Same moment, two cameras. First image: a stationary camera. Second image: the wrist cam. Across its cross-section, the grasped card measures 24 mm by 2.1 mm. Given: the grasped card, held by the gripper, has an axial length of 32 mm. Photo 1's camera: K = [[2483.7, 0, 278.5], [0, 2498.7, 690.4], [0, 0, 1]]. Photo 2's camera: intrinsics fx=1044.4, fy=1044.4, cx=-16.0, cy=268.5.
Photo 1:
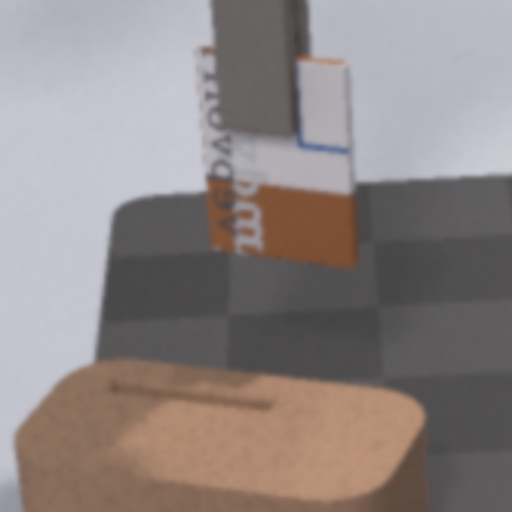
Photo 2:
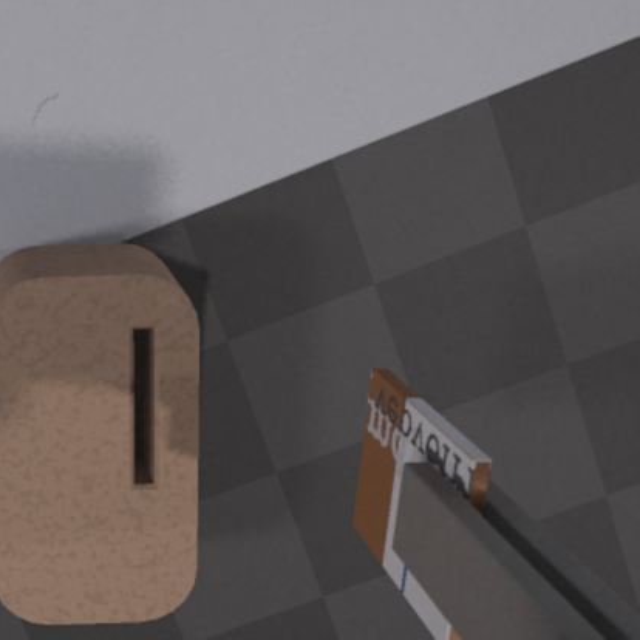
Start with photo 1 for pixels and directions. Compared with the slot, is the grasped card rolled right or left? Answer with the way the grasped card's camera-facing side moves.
left

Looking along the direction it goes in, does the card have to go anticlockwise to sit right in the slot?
Yes

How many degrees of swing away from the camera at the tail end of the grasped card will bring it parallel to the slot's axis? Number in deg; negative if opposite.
0

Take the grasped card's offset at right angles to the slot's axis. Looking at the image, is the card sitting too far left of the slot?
No

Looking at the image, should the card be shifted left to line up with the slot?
Yes

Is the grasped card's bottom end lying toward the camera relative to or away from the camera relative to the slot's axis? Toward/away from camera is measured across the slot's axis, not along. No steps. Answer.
away

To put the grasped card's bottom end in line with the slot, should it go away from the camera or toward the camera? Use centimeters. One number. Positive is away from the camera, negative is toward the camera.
-2.7
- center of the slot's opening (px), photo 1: (190, 394)
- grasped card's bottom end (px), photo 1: (284, 256)
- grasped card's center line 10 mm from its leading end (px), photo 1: (280, 196)
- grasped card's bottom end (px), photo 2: (369, 447)
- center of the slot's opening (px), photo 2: (144, 409)
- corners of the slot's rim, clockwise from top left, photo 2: (133, 329), (155, 329), (155, 485), (134, 486)
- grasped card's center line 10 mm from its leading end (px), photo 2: (395, 476)
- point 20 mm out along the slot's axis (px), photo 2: (166, 464)
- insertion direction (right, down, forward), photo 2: [0.00, -0.23, 0.97]
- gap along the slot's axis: 0.8 cm
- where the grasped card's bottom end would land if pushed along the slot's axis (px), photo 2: (350, 426)
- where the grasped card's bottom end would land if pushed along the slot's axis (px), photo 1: (287, 303)

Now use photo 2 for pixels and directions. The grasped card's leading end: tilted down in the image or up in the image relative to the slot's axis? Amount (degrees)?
0 degrees
